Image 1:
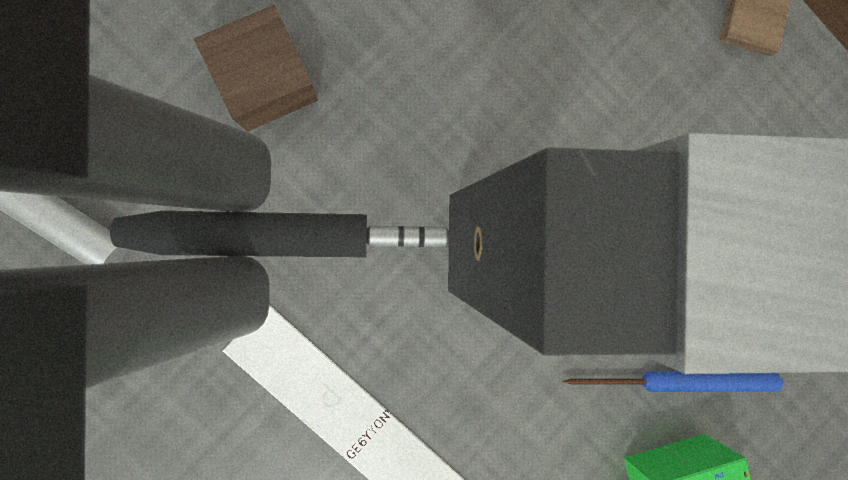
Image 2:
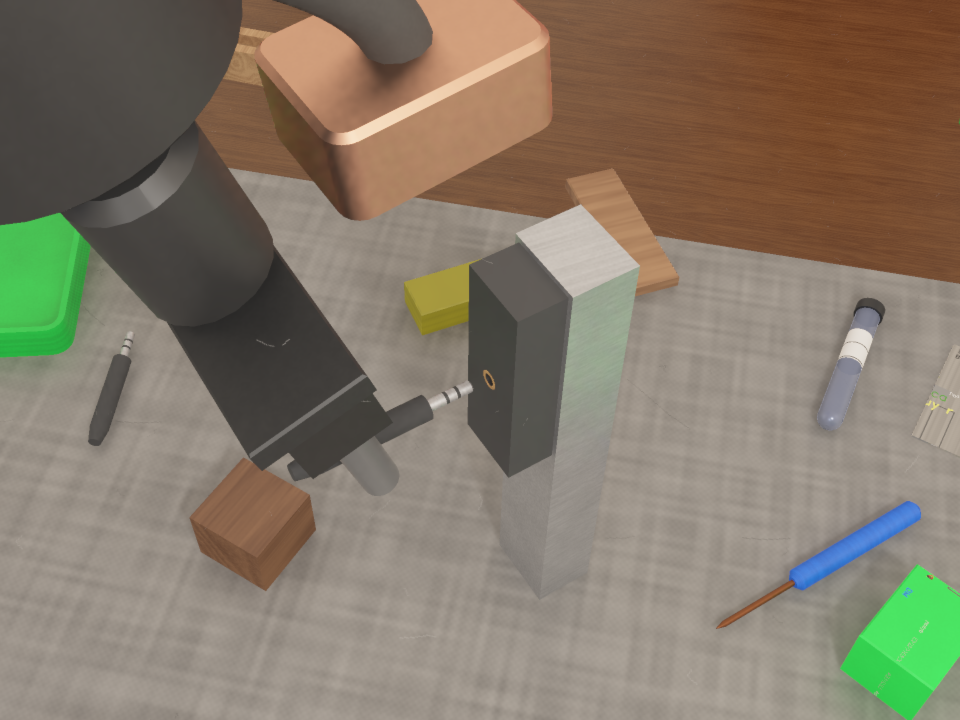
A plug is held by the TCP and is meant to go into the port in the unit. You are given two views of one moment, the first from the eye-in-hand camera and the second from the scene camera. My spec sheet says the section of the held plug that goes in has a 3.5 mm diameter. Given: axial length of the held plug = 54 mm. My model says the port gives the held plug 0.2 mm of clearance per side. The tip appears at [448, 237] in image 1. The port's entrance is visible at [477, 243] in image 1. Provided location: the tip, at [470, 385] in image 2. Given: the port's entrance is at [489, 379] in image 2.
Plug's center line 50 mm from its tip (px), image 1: [145, 232]
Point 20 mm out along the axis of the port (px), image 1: [362, 241]
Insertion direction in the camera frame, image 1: [0.99, 0.01, 0.11]
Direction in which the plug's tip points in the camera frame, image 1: [0.99, 0.01, 0.11]
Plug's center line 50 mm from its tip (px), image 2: [306, 465]
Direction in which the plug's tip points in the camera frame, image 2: [0.85, -0.41, 0.34]
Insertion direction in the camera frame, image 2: [0.85, -0.41, 0.34]
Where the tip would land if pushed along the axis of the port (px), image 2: [487, 377]
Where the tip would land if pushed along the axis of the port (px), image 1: [477, 237]
